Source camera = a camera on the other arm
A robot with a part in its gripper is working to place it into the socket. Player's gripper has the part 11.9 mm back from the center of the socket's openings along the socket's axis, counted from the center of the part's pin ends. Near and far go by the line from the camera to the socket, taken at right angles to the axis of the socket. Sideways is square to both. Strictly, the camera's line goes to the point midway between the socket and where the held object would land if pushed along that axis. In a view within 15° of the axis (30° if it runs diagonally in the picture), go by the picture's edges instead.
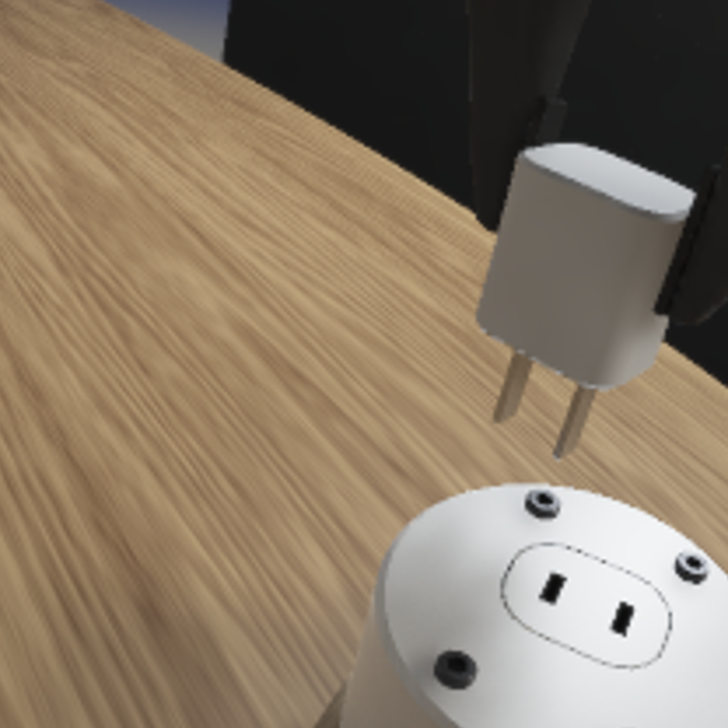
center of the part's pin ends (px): (533, 436)
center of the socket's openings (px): (587, 603)
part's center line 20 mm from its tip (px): (567, 333)
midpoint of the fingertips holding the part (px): (586, 272)
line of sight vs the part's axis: 62.9°
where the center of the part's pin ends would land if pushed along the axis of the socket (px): (516, 489)

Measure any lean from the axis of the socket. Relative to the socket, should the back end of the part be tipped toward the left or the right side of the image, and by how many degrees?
Toward the left side, 1.6 degrees

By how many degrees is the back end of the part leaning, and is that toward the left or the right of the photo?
1.6°, toward the right.

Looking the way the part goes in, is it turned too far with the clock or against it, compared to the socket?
With it

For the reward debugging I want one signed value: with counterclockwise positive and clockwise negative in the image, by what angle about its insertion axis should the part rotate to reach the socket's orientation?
15.1°

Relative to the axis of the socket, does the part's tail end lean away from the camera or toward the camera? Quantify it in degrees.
7.2° away

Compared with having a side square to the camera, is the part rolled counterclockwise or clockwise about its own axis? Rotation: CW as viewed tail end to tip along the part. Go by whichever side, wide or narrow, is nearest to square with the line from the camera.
clockwise

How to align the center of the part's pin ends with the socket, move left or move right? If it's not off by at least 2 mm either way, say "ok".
right

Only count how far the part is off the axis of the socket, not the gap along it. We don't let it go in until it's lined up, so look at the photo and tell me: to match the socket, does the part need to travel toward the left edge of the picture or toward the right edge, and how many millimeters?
Toward the right edge, 18.4 mm

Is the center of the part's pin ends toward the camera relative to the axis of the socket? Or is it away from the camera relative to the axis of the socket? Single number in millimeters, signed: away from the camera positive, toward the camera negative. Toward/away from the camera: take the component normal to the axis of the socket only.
21.9

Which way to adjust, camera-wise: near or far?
Near.
